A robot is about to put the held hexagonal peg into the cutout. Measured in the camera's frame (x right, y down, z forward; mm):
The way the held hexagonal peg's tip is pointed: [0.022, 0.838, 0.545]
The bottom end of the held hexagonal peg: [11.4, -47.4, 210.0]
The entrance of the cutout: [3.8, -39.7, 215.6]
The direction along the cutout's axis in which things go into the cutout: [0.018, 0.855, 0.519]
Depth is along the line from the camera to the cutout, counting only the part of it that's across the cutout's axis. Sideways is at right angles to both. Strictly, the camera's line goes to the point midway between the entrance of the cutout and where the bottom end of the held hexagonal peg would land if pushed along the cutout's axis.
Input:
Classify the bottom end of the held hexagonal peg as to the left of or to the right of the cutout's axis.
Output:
right

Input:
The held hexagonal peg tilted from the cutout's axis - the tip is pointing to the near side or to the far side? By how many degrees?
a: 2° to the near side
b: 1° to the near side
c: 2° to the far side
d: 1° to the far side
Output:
c

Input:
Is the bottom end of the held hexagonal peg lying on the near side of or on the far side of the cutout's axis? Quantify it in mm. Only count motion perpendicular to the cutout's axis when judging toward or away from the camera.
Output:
0.5 mm to the near side

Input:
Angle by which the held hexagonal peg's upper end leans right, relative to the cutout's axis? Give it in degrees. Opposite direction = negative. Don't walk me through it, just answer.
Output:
0
